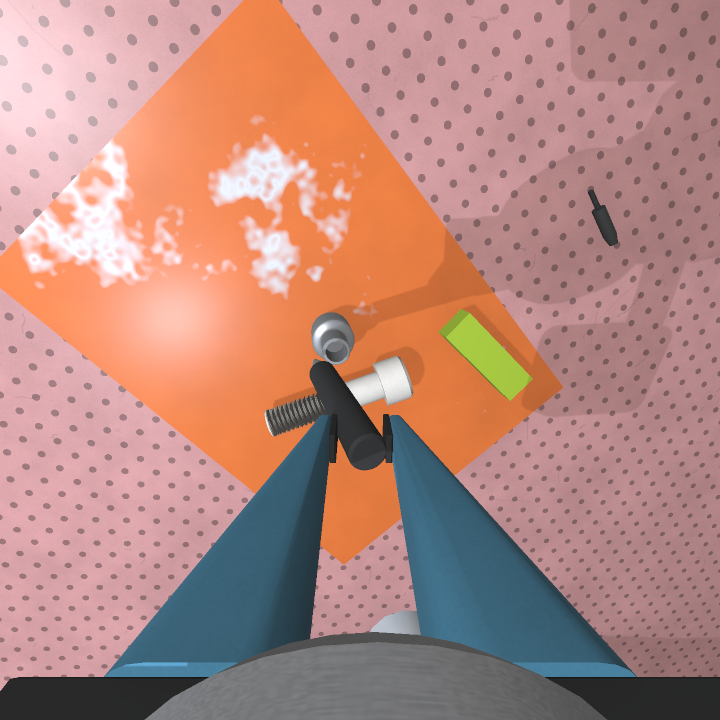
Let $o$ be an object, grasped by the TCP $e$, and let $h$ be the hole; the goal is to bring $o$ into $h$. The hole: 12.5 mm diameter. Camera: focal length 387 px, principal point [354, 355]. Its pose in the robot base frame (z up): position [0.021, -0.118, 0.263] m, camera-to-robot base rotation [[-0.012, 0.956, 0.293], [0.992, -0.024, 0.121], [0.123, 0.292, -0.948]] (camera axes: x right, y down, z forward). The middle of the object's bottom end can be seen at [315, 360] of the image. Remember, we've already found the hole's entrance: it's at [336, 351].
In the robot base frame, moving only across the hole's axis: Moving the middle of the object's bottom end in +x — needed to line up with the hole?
no
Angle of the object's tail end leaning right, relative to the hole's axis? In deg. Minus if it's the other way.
8.3
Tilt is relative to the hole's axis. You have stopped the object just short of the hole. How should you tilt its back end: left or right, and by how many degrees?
Left, 8.3°
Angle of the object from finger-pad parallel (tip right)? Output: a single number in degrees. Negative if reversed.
-15.5
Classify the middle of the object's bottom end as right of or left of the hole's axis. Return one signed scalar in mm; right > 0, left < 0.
-13
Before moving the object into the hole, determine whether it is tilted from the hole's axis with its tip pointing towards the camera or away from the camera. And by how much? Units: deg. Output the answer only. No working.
1.5° towards
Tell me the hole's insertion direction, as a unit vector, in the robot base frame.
[0.00, 0.00, -1.00]
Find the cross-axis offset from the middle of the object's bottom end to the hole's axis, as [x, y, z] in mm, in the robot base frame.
[-2.2, 12.6, 0.0]
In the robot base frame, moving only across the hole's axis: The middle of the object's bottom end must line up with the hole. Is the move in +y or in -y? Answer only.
+y
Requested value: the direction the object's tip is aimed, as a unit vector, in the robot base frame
[0.00, -0.15, -0.99]
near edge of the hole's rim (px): [334, 341]
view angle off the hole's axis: 17.1°
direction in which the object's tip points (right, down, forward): [-0.27, -0.29, 0.92]
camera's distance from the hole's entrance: 22.3 cm
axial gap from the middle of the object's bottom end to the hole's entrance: 9 mm
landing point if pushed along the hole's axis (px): [314, 356]
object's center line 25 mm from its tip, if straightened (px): [316, 376]
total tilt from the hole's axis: 8.4°
